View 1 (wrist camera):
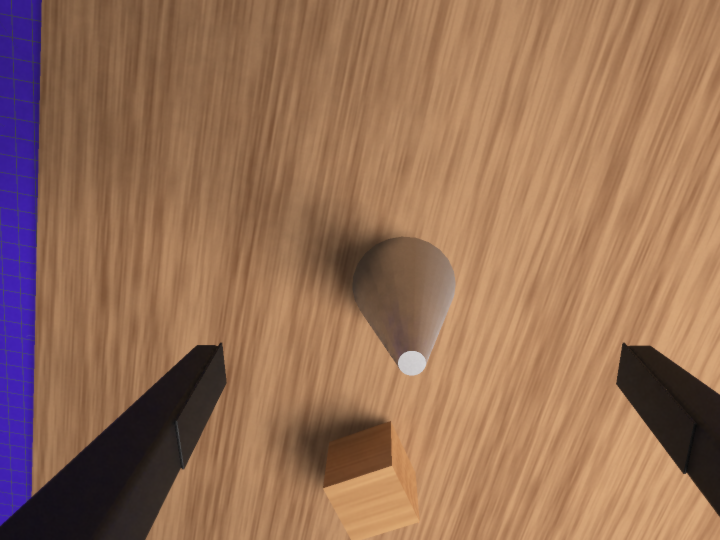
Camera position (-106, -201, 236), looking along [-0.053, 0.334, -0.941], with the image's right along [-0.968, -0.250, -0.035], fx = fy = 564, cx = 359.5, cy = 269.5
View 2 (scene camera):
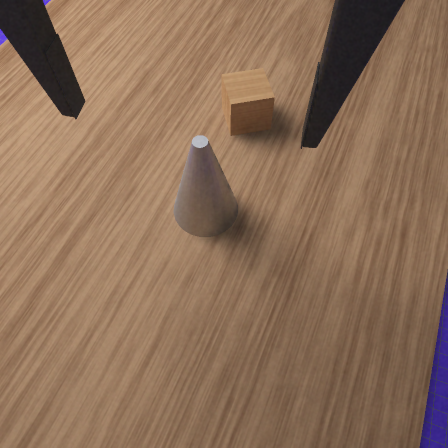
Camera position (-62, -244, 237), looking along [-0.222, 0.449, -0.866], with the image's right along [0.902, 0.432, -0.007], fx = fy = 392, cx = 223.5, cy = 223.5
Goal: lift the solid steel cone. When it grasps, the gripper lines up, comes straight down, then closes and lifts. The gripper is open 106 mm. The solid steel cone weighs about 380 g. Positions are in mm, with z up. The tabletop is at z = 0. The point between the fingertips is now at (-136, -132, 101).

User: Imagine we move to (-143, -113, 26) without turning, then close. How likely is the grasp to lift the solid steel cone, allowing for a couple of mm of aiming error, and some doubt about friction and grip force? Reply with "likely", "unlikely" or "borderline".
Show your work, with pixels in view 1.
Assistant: Open fingertips: (282, 317) and (544, 317)
Their height above the table: 26 mm
Way in: clear.
The fingers overlap it by 44 mm from their tips.
Width at the pads: 32 mm
Once gripped, the pads press on it about 15° from head-on.
Weight: about 380 g
Center of mass: (405, 305), 4 mm horizontally from the middle of where it's gripped
The pads can hold that.
Answer: likely

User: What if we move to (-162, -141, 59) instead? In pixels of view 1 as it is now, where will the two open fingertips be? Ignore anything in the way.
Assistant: (338, 297) and (655, 296)

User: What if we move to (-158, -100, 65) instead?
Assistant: (297, 405) and (600, 406)

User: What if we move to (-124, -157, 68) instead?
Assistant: (229, 232) and (574, 230)

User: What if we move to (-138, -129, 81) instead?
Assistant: (247, 341) and (597, 341)

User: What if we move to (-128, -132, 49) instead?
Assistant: (243, 286) and (541, 285)

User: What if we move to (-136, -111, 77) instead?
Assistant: (232, 381) and (563, 382)
